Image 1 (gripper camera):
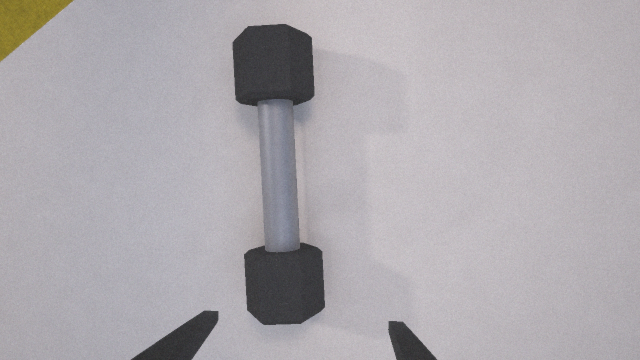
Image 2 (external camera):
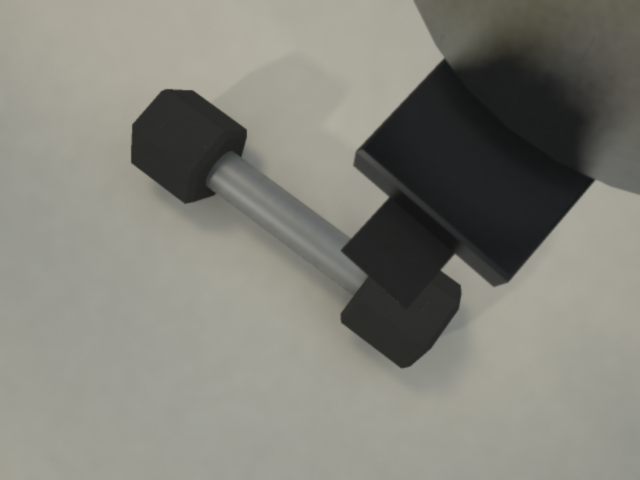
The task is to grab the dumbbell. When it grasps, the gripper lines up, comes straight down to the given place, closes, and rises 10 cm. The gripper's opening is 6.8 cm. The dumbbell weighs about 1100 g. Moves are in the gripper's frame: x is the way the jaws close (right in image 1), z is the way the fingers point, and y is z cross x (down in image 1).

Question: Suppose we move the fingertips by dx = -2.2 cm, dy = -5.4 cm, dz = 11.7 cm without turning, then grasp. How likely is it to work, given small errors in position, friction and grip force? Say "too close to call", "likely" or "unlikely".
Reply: too close to call

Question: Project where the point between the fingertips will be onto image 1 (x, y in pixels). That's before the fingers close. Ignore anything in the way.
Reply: (287, 176)

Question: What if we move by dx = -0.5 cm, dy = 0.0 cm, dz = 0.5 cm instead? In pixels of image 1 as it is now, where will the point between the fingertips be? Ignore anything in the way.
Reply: (291, 314)

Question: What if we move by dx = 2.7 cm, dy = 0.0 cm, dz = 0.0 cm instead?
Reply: (370, 324)

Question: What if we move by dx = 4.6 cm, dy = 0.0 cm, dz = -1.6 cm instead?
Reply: (427, 345)

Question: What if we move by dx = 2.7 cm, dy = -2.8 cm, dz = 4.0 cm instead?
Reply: (365, 236)
